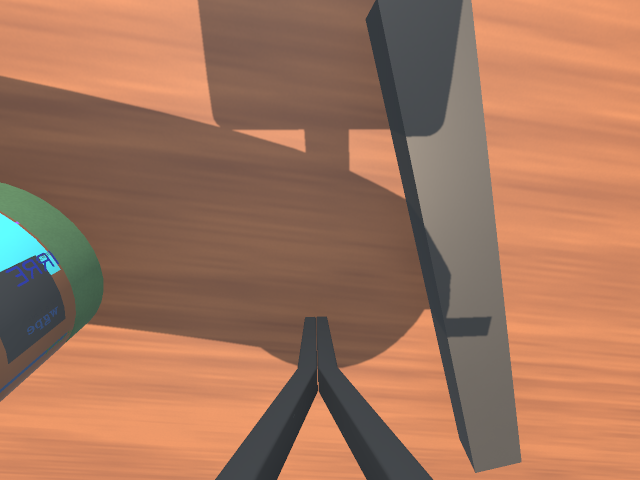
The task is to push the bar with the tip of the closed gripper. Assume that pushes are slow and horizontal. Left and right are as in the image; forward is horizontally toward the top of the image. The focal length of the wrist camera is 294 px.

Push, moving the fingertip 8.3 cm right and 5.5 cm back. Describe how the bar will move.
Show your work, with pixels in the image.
The push goes from (316, 328) to (490, 418).
In the image, it goes mostly right.
The center of mass is at (461, 292).
The push's line passes below the center of mass.
Pushing right, below the center of mass, turns it counterclockwise.
Answer: It slides, and turns counterclockwise by about 10° (seen from above).
